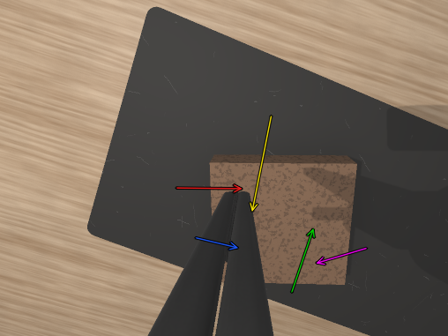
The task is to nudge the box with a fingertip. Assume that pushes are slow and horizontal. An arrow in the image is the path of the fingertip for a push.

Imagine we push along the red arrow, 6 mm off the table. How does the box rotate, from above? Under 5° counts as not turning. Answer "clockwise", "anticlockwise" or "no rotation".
clockwise
